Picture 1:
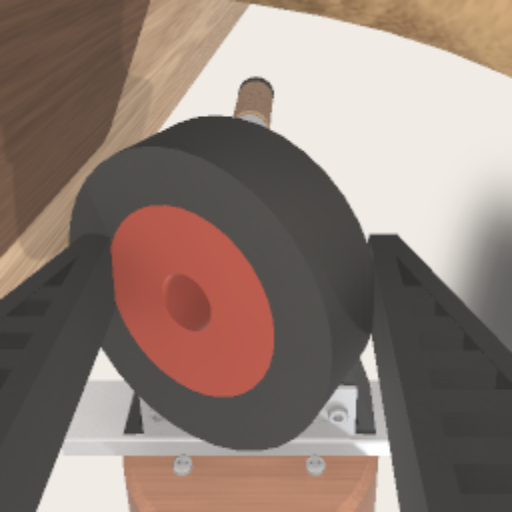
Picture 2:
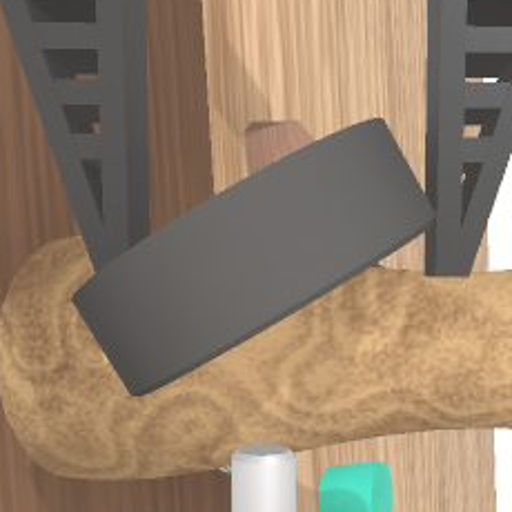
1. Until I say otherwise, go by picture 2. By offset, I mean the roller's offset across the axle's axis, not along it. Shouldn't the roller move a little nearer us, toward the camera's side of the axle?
Yes

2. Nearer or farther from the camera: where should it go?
nearer

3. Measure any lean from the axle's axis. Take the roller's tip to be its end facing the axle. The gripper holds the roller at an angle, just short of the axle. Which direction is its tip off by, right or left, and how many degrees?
Right, 30 degrees

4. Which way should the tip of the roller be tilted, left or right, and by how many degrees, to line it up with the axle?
Left, 30 degrees

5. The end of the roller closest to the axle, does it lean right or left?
It leans right.

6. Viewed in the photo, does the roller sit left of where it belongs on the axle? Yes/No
No
